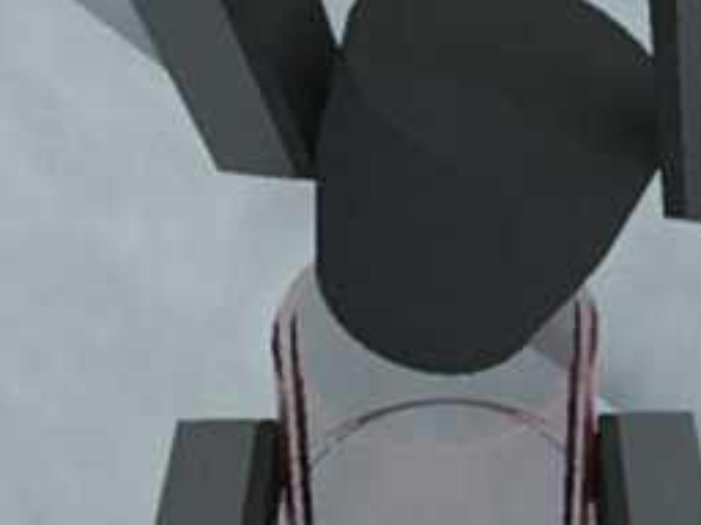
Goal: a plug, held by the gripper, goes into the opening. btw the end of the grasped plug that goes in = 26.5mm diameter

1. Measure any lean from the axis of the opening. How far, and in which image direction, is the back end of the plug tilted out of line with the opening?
17° to the right
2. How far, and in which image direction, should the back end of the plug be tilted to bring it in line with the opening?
17° to the left
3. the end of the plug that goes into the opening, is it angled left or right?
left
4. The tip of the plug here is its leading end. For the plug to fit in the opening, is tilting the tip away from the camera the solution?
No
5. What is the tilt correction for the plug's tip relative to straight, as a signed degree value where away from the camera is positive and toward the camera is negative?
-7°
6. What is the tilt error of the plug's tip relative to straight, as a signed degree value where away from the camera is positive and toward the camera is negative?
+7°
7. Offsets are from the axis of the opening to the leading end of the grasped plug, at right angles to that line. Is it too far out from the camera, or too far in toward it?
Too far in toward the camera, 2 mm.
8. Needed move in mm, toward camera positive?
-2 mm
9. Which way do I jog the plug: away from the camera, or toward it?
away
